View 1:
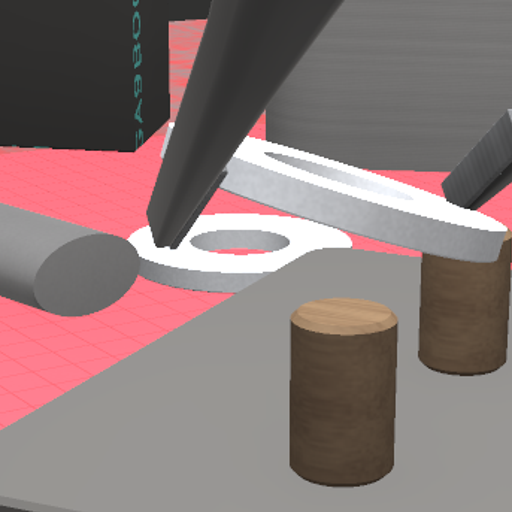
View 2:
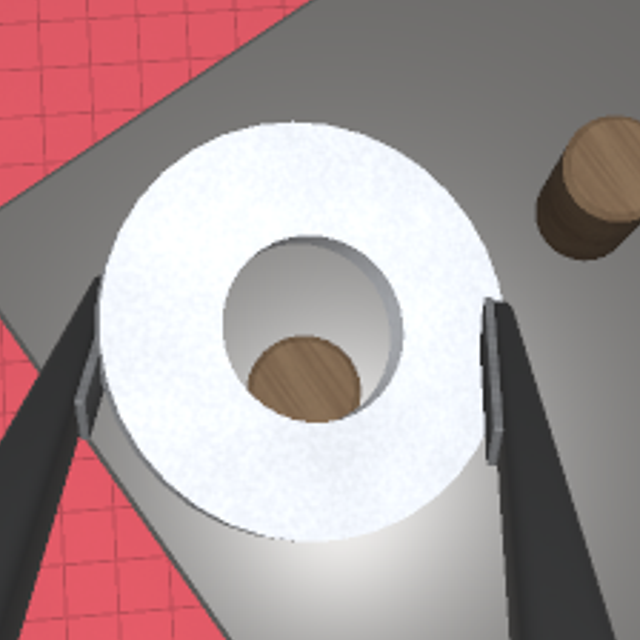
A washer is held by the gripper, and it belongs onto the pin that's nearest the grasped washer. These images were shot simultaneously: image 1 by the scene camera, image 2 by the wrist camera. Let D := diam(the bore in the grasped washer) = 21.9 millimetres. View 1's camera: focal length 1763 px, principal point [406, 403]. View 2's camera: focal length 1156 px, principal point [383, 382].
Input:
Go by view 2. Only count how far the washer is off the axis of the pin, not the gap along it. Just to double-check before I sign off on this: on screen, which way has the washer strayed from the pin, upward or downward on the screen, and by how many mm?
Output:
Upward, 5.1 mm
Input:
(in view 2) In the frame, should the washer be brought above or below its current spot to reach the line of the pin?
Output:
Below
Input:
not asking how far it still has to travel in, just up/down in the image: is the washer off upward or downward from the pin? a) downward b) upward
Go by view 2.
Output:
b
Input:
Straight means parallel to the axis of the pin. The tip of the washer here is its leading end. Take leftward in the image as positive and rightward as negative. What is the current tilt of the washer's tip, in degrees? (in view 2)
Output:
18°
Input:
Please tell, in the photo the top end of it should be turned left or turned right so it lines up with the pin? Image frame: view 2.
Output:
left
